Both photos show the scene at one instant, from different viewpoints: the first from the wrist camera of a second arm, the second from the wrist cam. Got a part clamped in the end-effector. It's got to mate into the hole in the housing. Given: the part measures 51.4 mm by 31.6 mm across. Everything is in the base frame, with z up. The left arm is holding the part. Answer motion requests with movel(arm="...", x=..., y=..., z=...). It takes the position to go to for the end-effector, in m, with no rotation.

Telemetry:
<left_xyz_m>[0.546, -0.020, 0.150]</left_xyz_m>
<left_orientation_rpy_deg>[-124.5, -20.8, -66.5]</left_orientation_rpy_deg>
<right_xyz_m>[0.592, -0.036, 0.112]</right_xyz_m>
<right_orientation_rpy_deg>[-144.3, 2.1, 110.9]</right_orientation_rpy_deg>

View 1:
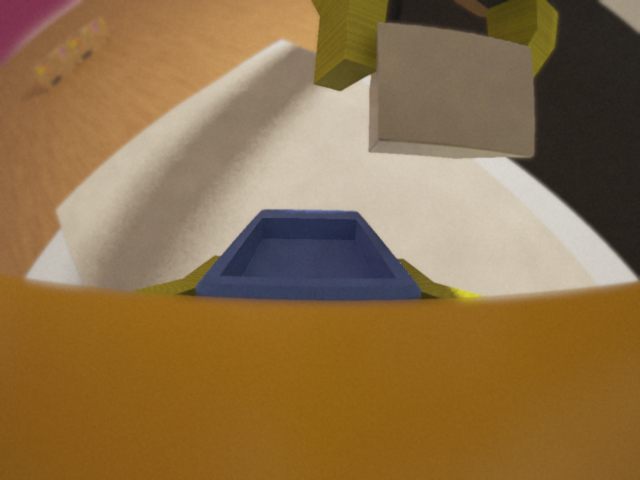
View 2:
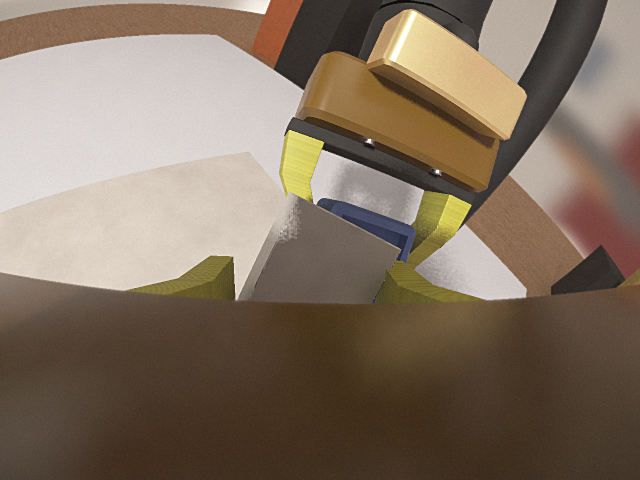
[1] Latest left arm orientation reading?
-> [-124.5, -20.8, -66.5]
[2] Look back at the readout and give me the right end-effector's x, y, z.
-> [0.592, -0.036, 0.112]
